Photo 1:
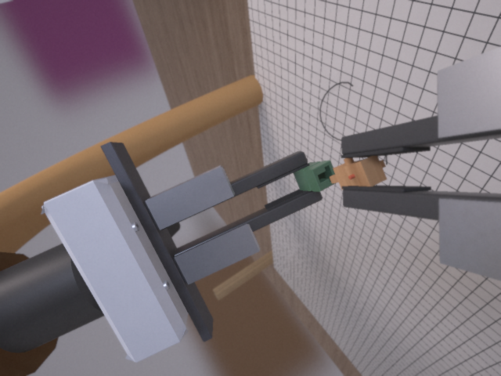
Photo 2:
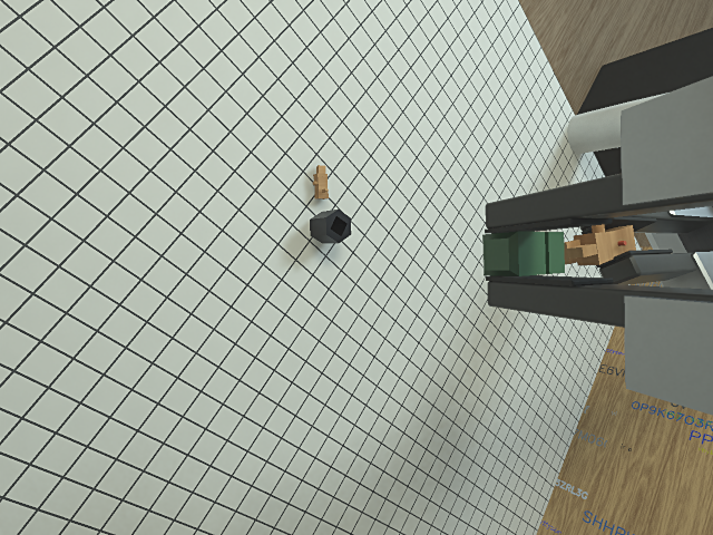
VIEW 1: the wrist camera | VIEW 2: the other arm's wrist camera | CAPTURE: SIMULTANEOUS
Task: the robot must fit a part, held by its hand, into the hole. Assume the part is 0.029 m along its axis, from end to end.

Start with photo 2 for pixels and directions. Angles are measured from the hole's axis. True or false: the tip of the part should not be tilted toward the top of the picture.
False
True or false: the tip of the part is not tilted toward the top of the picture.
True
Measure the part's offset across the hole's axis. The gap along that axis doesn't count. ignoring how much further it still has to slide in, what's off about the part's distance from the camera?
it's too close
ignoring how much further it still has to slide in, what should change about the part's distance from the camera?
make it farther
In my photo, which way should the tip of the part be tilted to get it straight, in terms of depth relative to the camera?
Toward the camera
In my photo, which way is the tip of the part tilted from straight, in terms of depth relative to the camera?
Away from the camera
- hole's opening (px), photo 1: x=325, y=175
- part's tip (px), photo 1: x=336, y=177
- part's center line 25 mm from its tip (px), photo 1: x=367, y=171
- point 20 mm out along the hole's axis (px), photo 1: x=350, y=175
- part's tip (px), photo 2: x=572, y=253
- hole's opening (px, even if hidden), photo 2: x=546, y=253
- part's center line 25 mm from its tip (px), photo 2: x=616, y=242
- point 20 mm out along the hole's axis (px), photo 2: x=581, y=252
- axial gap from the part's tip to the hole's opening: 12 mm
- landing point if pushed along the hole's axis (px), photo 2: x=551, y=253
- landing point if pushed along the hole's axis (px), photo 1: x=323, y=177
